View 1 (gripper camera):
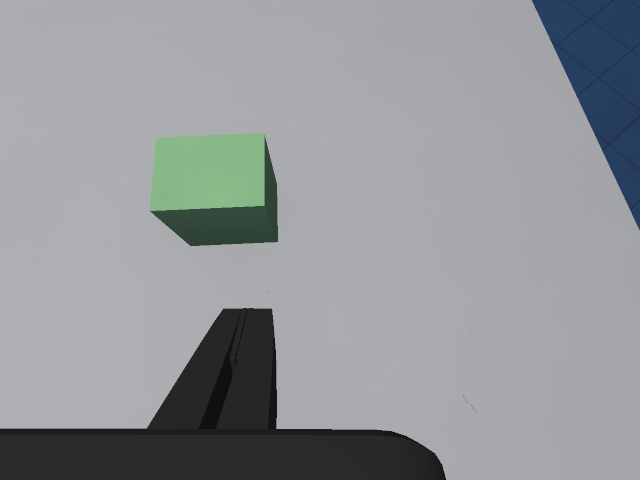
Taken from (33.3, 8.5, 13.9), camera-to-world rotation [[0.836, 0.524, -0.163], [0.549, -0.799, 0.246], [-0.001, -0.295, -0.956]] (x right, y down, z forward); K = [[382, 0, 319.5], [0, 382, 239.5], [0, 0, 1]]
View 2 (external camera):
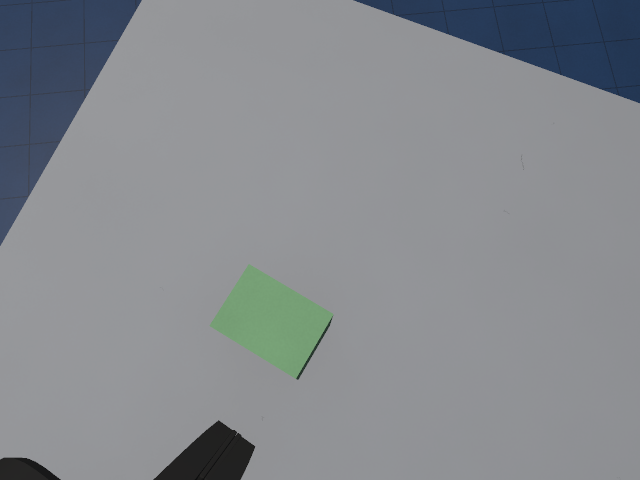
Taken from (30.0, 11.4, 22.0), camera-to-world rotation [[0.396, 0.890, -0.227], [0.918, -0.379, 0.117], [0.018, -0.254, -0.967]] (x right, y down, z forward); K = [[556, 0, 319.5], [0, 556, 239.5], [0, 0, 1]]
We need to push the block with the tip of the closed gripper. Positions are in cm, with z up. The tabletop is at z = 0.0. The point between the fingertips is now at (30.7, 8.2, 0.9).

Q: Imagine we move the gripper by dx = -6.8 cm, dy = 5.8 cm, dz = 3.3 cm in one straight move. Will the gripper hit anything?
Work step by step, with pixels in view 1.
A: Path of the gripper's tip: (249, 320) to (168, 35)
Height above the table: 0.9 cm to 4.2 cm
After 2.8 cm, a finger hits the block at (220, 223).
Answer: Yes.

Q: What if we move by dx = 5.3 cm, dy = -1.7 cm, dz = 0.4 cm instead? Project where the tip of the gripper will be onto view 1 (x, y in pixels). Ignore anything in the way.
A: (361, 470)

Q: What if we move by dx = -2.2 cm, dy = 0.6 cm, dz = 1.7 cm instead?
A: (194, 258)
